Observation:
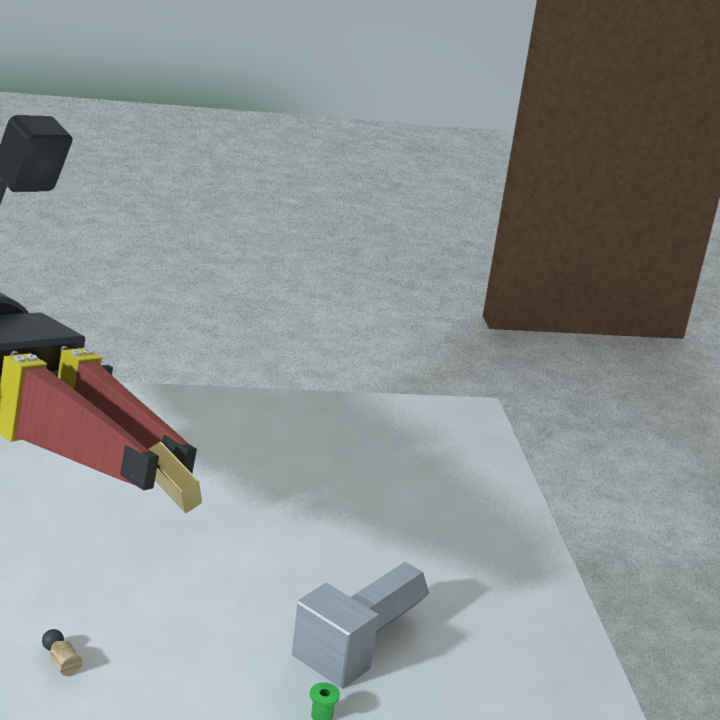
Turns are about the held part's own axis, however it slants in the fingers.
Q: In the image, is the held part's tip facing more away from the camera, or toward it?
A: Toward
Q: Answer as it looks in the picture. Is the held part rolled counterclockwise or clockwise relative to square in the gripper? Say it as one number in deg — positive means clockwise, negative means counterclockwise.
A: -30
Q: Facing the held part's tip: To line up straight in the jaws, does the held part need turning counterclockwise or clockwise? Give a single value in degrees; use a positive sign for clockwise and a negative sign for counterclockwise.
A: 30
